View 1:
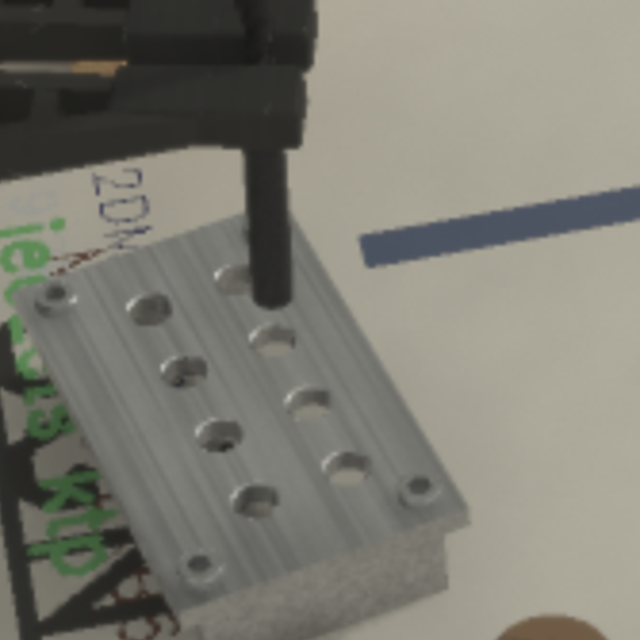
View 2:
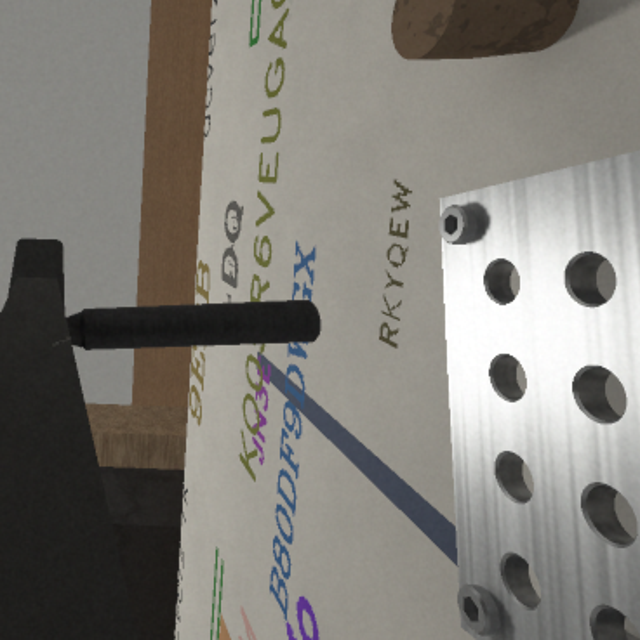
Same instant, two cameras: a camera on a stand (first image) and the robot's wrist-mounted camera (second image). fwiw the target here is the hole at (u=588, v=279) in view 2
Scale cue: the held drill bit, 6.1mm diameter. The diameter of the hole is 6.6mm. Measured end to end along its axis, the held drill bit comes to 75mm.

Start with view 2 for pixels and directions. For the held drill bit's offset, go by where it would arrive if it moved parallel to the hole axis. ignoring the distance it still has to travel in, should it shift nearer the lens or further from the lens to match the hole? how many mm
nearer the lens, 8.4 mm
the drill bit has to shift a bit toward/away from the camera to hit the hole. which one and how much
toward, 8.4 mm
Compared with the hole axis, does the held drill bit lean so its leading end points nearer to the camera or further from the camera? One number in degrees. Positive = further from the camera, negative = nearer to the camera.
-4
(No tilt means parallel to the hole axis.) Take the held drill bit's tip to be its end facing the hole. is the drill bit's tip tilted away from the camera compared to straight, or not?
no
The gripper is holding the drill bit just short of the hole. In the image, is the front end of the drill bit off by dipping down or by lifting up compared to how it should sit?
up
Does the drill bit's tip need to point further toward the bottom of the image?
Yes
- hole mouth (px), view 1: (255, 500)
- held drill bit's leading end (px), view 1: (272, 299)
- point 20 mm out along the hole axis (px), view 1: (243, 407)
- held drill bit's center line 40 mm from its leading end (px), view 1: (259, 70)
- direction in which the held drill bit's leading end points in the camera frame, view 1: [0.04, 0.71, 0.71]
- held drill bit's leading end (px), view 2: (313, 320)
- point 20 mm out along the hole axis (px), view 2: (434, 274)
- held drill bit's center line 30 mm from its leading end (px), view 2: (105, 328)
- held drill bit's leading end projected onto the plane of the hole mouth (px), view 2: (537, 328)
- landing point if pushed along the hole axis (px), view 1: (291, 450)
